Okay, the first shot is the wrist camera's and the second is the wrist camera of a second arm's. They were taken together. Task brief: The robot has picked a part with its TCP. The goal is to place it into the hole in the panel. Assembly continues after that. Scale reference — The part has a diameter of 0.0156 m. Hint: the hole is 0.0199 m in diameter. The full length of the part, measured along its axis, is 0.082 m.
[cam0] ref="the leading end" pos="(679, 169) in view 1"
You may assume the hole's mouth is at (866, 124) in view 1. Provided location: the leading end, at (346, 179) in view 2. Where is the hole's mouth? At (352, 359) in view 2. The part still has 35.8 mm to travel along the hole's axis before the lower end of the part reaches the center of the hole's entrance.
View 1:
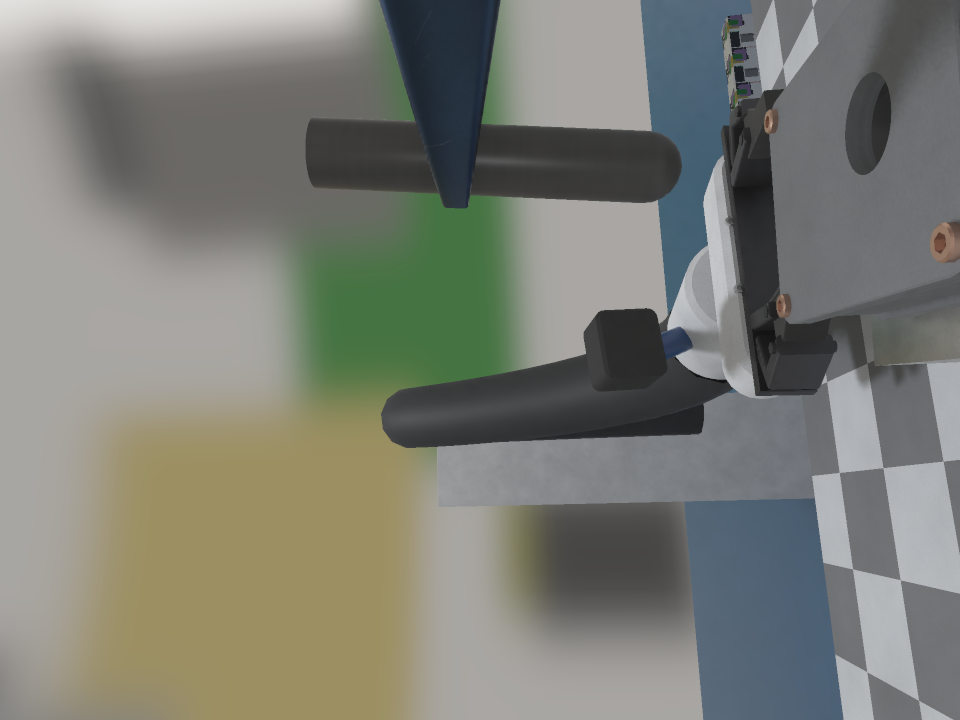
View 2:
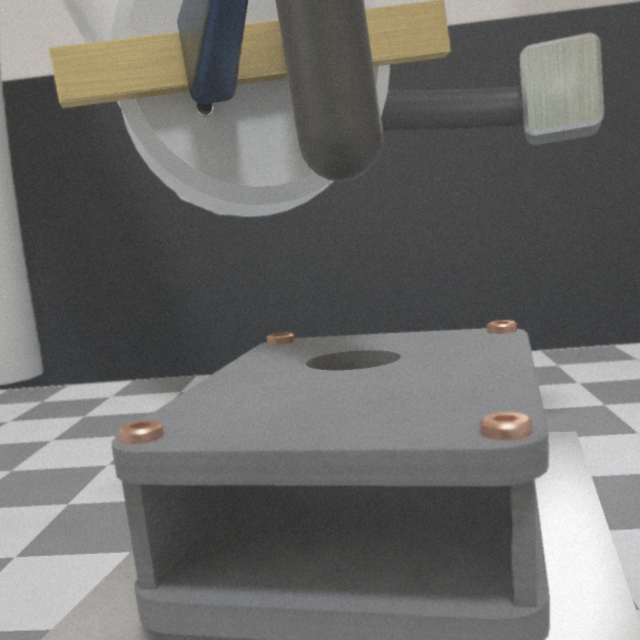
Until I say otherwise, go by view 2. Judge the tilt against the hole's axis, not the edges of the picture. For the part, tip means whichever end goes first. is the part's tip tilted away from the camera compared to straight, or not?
no
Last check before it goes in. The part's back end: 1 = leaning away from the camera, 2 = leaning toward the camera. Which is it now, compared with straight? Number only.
1
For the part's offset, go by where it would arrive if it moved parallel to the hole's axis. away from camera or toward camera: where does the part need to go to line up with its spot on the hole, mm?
away from camera, 9 mm
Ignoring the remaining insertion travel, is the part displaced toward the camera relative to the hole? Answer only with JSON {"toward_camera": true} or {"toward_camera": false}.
{"toward_camera": true}
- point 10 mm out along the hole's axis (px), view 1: (815, 129)
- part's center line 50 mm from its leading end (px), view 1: (457, 159)
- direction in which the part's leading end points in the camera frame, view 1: [1.00, 0.05, -0.03]
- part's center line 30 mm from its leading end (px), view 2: (320, 9)
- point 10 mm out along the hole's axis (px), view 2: (349, 312)
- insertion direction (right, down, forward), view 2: [0.09, 0.96, 0.25]
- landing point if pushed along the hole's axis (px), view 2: (360, 368)
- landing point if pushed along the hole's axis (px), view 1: (848, 155)
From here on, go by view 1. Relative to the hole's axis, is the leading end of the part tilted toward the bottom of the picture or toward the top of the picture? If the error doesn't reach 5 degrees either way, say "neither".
down
